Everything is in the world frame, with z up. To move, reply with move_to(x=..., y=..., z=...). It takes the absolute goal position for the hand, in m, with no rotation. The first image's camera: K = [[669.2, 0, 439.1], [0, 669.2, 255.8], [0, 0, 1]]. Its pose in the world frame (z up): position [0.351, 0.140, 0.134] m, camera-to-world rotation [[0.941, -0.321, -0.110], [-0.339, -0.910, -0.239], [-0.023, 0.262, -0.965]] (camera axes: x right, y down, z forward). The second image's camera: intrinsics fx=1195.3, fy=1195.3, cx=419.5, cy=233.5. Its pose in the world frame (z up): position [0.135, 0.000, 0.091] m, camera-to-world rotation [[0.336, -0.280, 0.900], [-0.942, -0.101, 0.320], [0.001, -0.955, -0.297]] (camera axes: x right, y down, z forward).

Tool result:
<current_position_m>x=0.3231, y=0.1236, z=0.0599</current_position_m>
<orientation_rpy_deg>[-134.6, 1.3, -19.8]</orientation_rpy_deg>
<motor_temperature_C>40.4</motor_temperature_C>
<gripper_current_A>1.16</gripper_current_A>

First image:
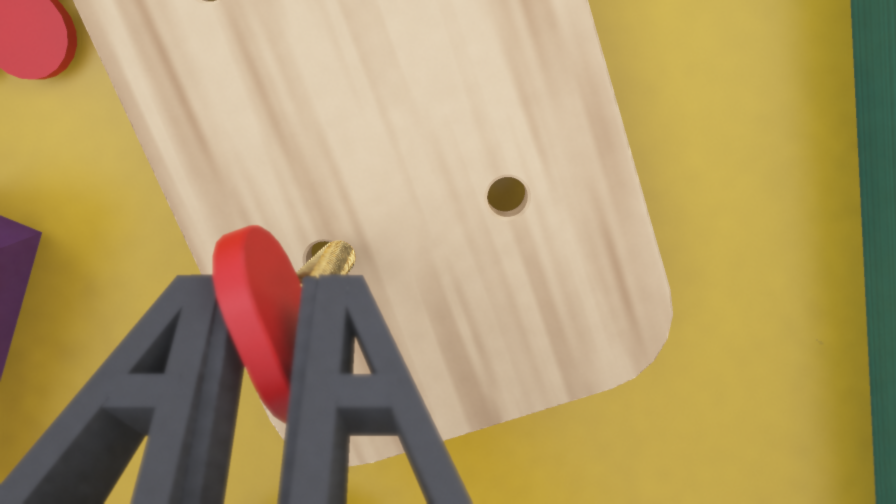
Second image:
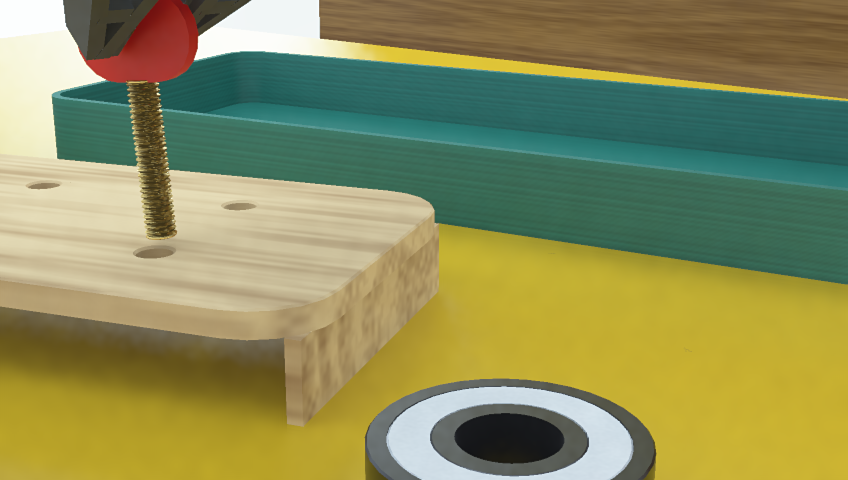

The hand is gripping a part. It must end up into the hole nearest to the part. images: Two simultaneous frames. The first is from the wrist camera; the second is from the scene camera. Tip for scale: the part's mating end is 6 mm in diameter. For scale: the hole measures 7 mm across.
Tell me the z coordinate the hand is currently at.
0.0599
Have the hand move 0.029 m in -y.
move_to(x=0.3231, y=0.0946, z=0.0599)
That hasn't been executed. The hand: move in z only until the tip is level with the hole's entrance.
move_to(x=0.3231, y=0.1236, z=0.0578)
